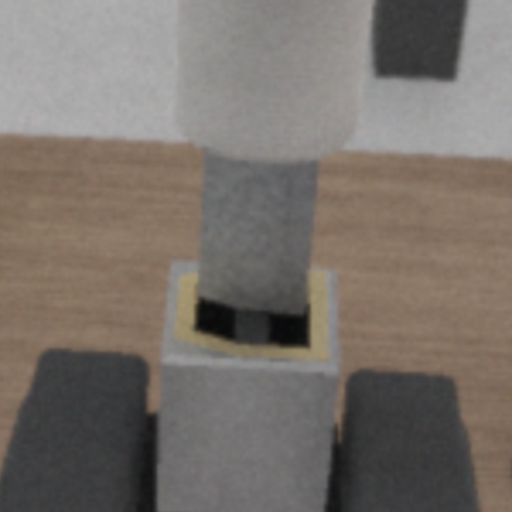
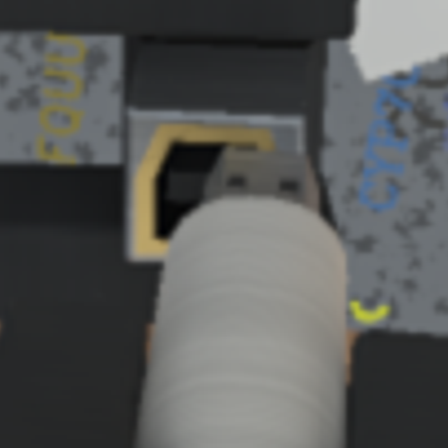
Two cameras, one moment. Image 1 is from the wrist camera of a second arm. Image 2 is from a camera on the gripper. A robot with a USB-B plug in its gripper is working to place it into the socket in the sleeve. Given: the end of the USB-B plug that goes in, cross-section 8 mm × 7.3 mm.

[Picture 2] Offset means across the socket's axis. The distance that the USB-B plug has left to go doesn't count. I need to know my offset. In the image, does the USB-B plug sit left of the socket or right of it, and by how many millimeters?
Right of it, 3.5 mm
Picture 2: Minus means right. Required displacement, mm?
3.5 mm
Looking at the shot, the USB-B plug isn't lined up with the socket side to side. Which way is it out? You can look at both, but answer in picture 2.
Right
